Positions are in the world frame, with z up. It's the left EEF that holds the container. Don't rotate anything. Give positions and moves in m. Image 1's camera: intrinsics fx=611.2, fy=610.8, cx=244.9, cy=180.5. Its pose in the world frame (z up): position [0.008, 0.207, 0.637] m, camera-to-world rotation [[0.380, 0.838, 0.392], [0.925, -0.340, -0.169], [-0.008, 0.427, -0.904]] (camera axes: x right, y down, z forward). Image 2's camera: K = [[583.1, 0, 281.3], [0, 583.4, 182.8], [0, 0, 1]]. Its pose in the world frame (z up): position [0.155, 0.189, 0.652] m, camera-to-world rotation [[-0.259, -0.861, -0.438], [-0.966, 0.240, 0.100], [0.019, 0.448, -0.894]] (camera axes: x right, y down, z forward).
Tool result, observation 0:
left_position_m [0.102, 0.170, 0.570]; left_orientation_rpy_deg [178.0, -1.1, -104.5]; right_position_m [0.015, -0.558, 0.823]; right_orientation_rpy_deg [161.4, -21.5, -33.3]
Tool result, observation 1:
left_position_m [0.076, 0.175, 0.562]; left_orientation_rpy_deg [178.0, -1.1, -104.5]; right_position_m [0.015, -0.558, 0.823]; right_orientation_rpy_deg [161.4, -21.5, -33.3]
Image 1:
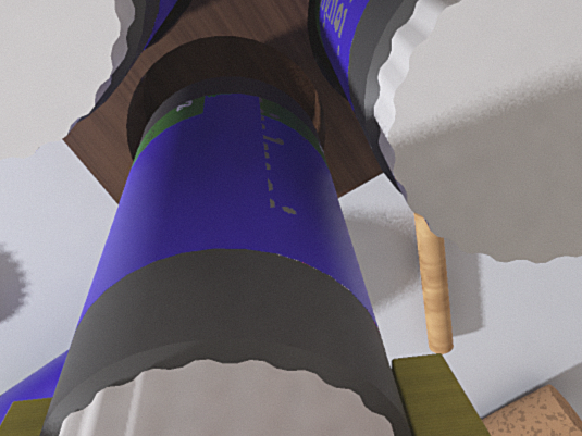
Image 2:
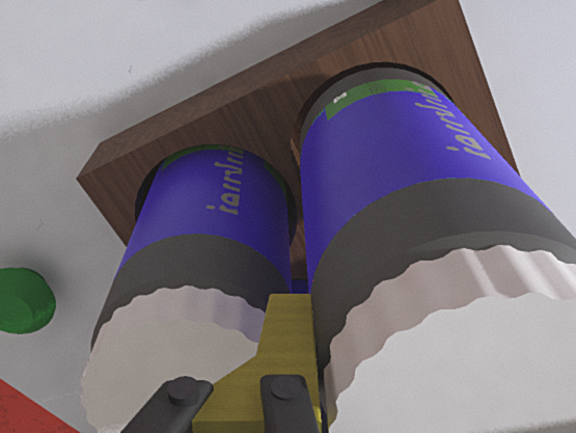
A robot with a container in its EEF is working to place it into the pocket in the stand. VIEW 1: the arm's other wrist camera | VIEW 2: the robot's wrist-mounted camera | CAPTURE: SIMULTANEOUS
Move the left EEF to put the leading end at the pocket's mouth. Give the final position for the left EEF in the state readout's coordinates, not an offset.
[0.071, 0.175, 0.552]
